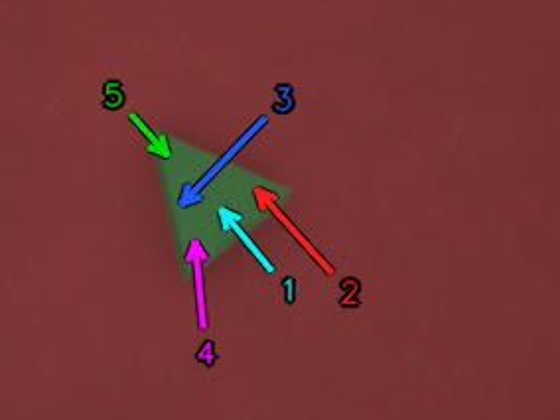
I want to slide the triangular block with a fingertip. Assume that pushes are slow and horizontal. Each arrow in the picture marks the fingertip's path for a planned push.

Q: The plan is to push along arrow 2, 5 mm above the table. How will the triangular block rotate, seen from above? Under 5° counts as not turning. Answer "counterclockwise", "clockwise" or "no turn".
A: counterclockwise
